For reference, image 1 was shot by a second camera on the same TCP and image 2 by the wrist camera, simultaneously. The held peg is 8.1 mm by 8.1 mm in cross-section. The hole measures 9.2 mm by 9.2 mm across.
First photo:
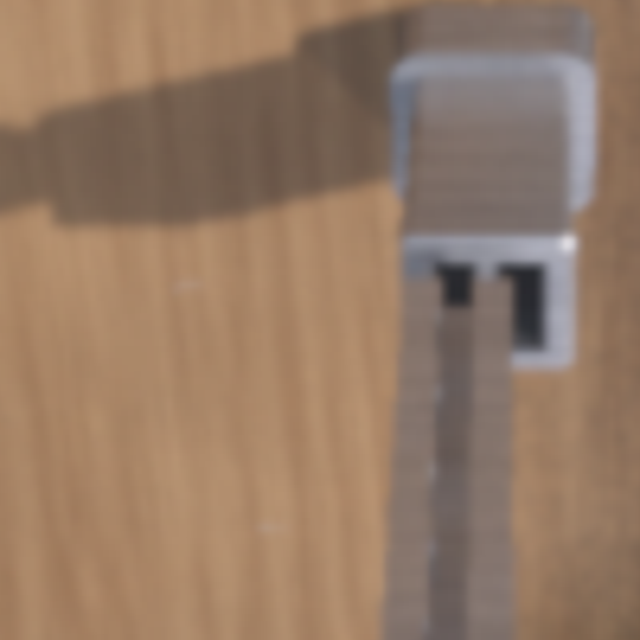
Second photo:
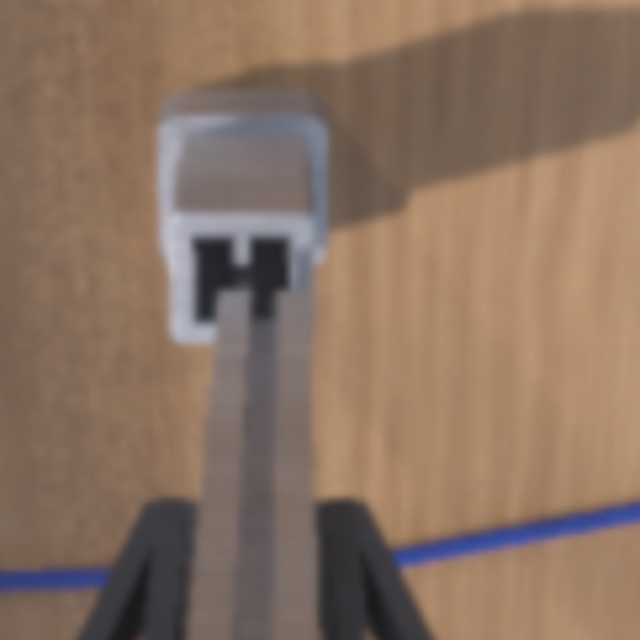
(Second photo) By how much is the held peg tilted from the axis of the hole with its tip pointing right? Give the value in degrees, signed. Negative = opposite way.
1
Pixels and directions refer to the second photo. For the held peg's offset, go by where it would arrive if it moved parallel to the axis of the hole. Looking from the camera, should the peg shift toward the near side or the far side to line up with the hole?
Near side
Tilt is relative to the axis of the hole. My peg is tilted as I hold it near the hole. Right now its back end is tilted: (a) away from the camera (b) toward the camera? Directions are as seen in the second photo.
b
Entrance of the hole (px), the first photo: (486, 307)
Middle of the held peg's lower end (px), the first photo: (458, 312)
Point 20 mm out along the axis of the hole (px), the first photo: (478, 524)
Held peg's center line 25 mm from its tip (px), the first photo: (449, 619)
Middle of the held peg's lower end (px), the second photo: (264, 328)
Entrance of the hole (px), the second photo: (242, 281)
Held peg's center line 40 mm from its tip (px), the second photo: (256, 573)
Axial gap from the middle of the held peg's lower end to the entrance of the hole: 3.6 mm
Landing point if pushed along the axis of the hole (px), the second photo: (263, 310)
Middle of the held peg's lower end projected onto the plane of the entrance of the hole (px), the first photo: (460, 277)
